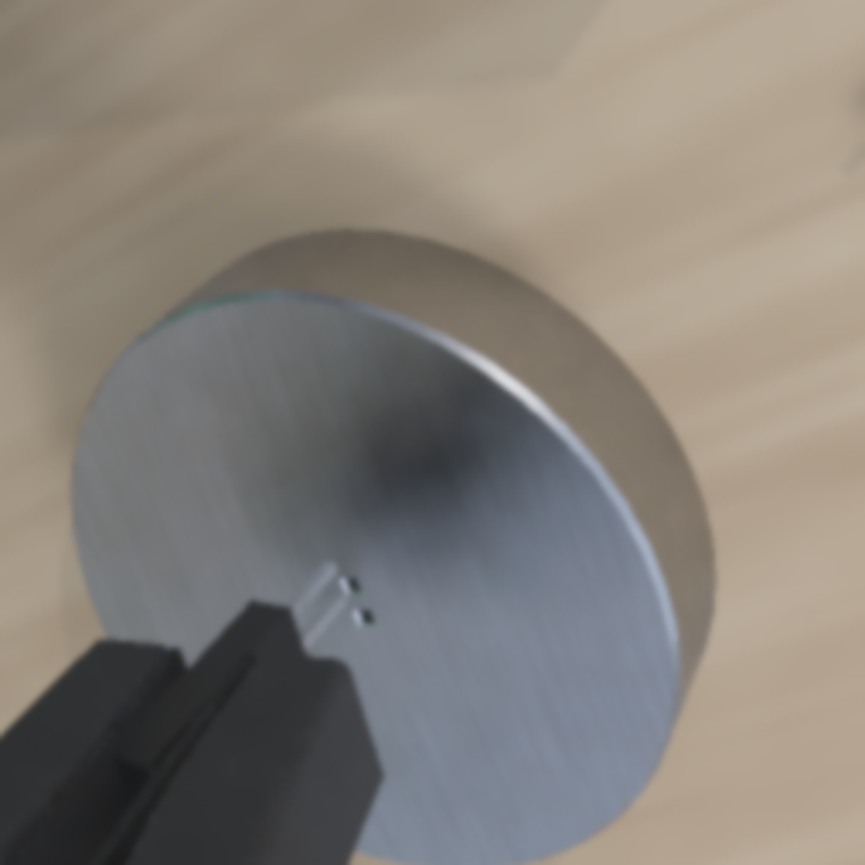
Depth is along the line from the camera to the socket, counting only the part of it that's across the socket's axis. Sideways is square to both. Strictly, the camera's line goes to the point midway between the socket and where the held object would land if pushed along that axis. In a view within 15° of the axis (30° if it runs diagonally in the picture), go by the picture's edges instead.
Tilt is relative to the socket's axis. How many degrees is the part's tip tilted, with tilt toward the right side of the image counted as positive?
4.2°

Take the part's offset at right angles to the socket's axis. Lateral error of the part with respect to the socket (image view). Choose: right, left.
Left

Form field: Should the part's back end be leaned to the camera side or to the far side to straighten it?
The back end should be leaned 8.2° to the camera side.

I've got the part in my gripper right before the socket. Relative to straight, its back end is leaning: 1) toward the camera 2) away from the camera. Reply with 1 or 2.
2

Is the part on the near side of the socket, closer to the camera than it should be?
Yes

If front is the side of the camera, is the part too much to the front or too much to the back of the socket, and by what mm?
Too much to the front, 1 mm.

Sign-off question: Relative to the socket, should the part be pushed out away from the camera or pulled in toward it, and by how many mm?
Out away from the camera, 1 mm
